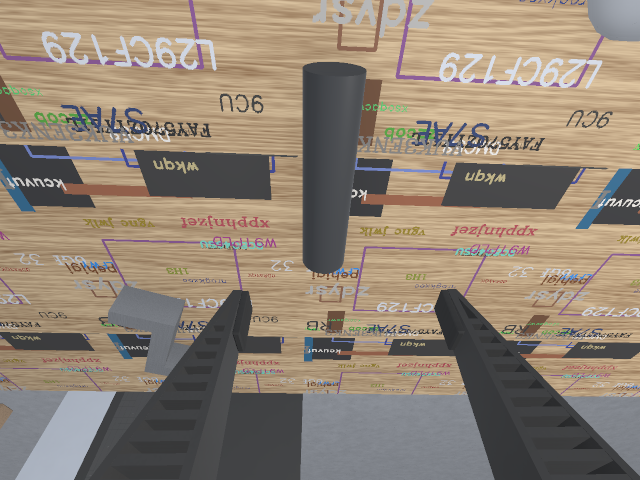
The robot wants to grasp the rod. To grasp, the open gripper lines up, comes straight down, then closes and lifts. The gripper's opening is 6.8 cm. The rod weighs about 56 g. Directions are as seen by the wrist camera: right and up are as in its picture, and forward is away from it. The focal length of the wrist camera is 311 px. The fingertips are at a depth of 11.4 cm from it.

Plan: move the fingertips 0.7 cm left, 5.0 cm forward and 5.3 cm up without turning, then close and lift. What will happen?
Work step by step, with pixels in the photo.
Open fingertips: (259, 180) and (388, 180)
Their height above the table: 1.4 cm
Way in: clear.
The fingers overlap it by 1.3 cm from their tips.
Width at the pads: 2.6 cm
Once gripped, the pads press on it about 5° from head-on.
Weight: about 56 g
Center of mass: (327, 184), 0.3 cm horizontally from the middle of where it's gripped
The pads can hold that.
Answer: It's held firmly, and lifts cleanly.

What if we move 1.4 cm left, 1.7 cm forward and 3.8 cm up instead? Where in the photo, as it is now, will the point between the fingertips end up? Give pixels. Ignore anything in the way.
(308, 201)

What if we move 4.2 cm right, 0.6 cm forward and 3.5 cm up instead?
(451, 204)
